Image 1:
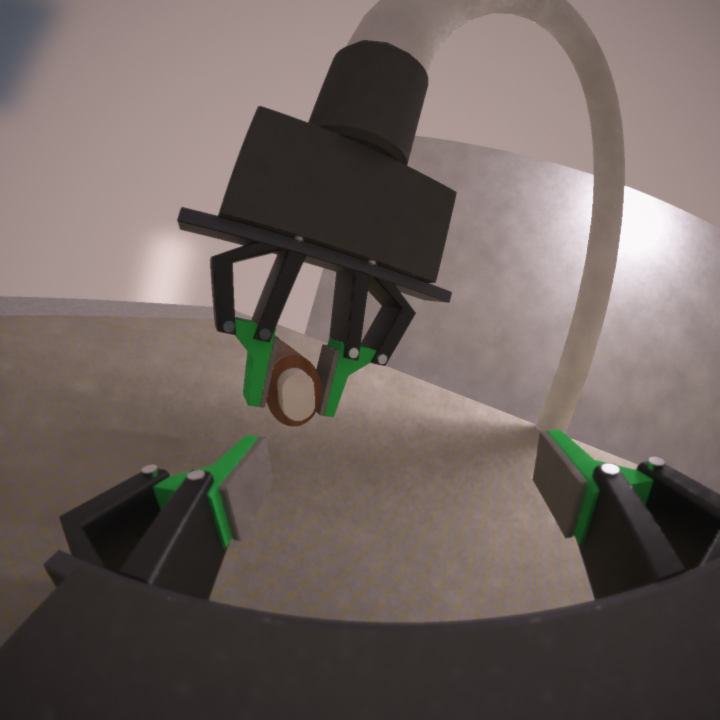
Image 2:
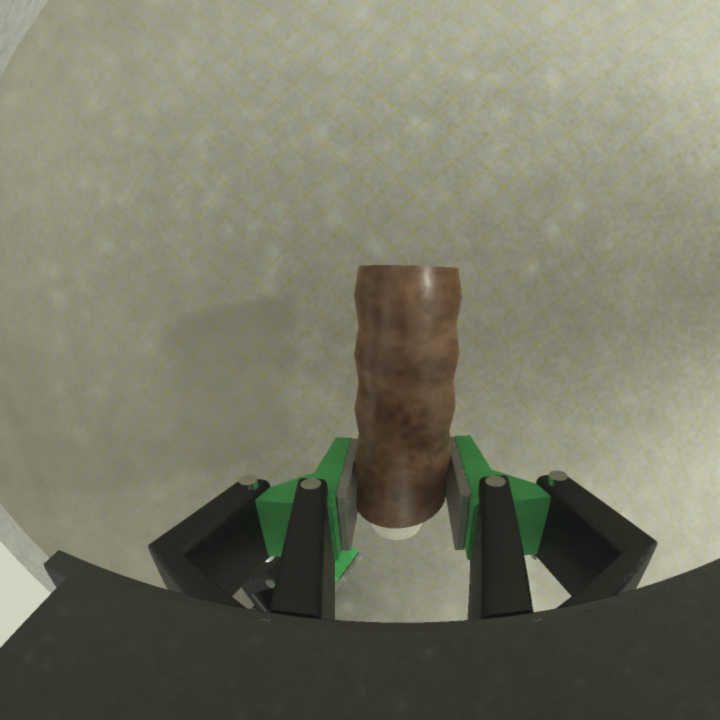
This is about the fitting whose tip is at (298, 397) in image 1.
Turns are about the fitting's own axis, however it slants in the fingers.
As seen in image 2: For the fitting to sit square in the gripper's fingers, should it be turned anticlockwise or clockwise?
Anticlockwise

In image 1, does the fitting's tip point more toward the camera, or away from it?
Toward

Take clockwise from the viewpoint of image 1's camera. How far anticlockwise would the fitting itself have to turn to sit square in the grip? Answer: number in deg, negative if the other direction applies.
-17
